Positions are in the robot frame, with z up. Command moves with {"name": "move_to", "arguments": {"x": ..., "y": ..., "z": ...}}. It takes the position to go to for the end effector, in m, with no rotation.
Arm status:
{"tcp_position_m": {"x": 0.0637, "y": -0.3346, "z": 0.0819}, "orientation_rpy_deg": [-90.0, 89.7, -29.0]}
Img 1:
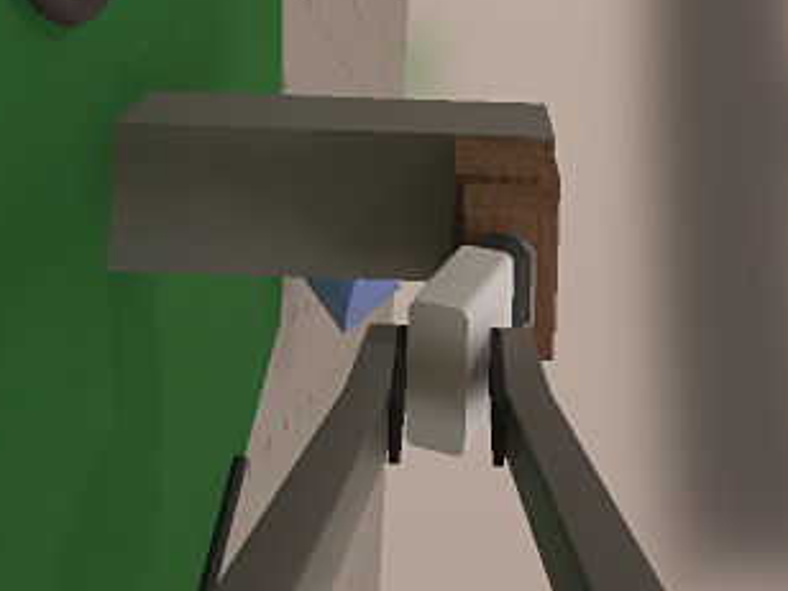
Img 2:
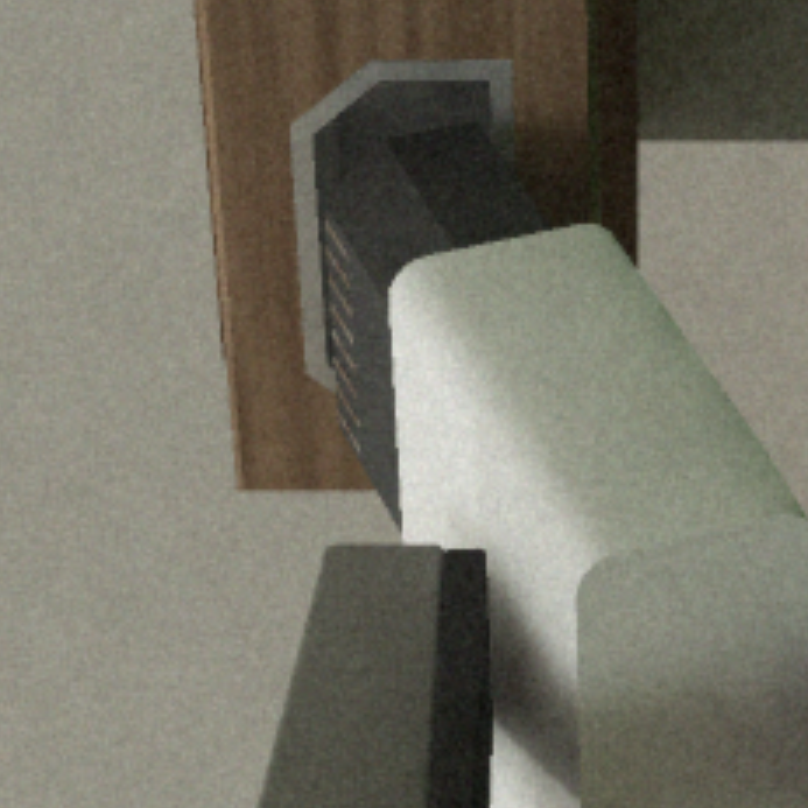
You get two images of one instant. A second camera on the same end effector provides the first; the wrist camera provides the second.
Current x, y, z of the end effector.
{"x": 0.0637, "y": -0.3346, "z": 0.0819}

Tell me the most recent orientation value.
[-90.0, 89.7, -29.0]
